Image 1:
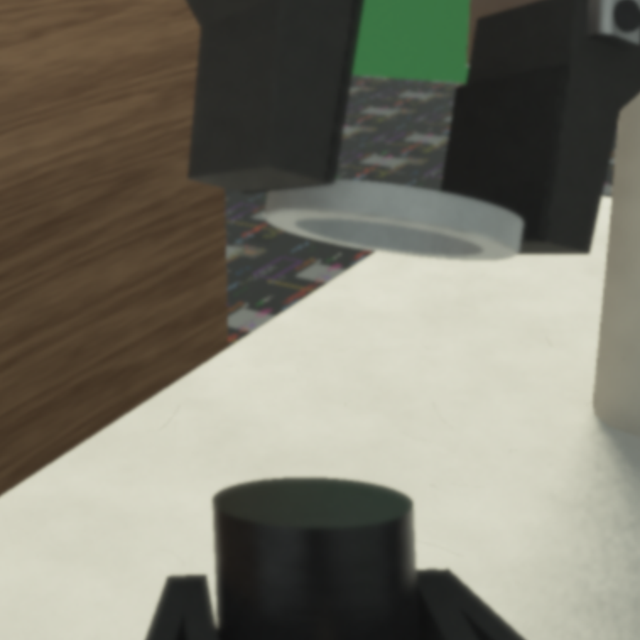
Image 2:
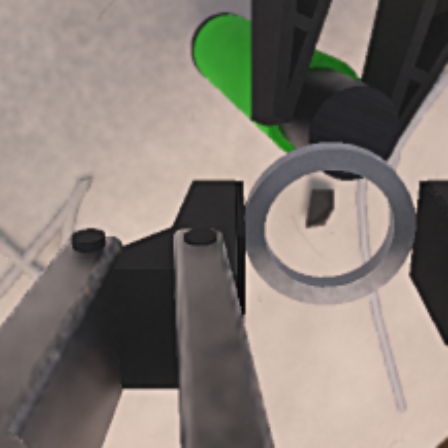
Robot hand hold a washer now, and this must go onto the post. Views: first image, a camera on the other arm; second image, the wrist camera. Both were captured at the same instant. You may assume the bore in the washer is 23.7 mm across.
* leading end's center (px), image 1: (386, 237)
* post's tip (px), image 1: (310, 500)
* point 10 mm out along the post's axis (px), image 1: (307, 413)
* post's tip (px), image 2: (354, 134)
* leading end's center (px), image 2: (326, 221)
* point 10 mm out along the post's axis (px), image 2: (373, 147)
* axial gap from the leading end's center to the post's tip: 2.99 cm
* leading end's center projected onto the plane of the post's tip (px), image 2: (278, 171)
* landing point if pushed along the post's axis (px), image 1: (396, 468)

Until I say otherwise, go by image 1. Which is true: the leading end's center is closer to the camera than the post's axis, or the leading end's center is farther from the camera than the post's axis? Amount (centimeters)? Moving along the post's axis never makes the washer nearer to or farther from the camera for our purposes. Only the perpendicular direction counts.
farther, 1.69 cm

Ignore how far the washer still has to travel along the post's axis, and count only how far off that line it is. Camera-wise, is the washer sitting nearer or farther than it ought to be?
farther

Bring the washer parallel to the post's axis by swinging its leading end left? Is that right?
no

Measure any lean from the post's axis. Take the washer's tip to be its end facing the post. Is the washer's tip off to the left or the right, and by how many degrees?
The left, 11°

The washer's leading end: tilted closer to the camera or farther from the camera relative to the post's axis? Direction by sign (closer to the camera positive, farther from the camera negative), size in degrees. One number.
9

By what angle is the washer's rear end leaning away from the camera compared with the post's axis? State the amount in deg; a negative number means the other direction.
9

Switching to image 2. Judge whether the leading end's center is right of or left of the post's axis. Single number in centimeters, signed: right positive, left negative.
-1.83

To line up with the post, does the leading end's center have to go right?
yes
